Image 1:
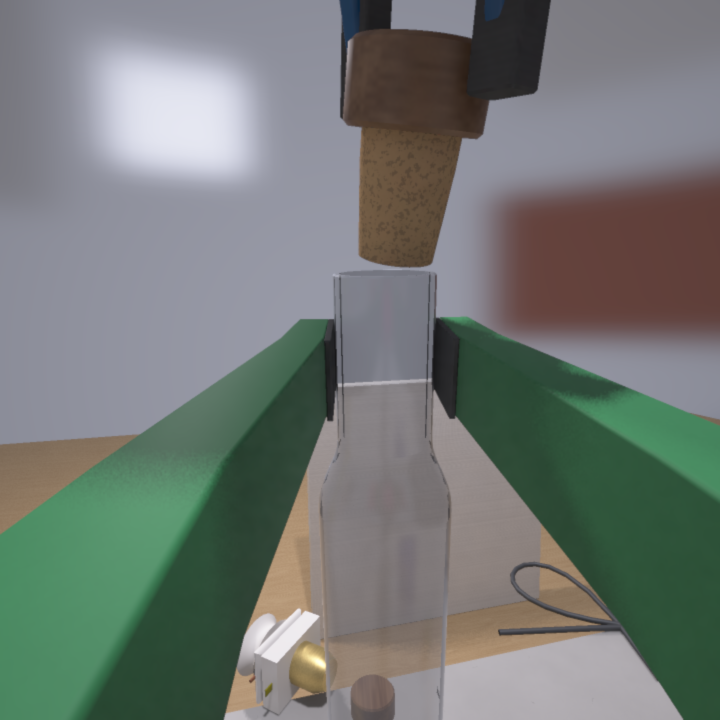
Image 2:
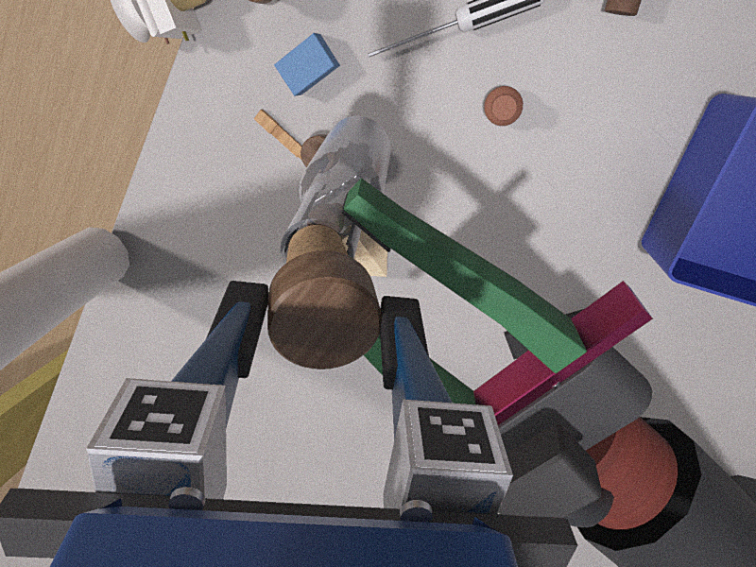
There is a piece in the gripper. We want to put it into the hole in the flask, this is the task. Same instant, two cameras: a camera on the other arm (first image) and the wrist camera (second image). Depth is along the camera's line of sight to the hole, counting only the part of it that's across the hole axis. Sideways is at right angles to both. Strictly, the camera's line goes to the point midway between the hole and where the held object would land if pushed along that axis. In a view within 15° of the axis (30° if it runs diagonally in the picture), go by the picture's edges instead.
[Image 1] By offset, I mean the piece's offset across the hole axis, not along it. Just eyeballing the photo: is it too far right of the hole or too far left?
It's too far right.
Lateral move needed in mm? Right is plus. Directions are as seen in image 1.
-3 mm
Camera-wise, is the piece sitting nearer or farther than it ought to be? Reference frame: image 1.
farther
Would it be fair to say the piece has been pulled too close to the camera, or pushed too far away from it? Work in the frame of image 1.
pushed
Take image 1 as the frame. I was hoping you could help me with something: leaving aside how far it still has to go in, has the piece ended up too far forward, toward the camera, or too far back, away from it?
back
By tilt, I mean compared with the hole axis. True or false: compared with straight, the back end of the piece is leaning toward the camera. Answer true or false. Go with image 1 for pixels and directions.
true
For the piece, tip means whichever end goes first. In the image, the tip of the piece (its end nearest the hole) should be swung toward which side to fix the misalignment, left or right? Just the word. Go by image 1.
right
